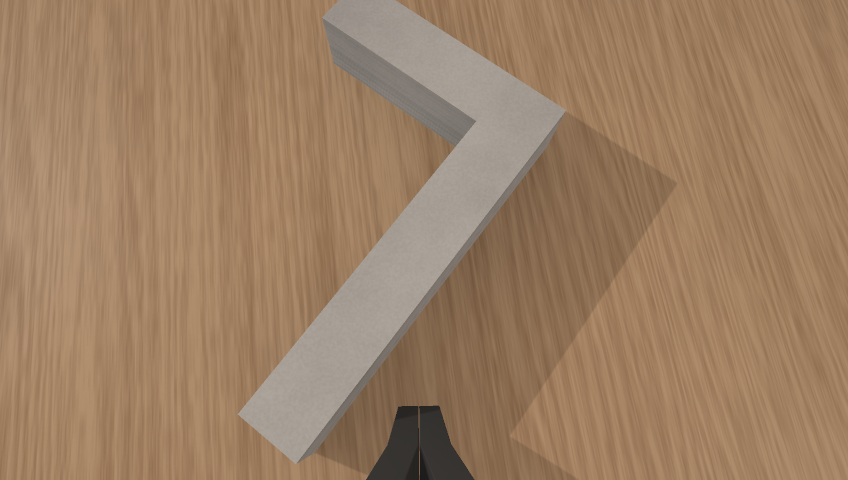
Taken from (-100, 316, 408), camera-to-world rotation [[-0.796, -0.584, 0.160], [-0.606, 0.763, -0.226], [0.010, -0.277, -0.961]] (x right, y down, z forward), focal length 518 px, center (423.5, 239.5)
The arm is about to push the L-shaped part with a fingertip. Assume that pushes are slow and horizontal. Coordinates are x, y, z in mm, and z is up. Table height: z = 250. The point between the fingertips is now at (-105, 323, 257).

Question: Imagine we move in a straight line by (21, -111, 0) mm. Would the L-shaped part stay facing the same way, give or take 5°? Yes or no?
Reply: Yes
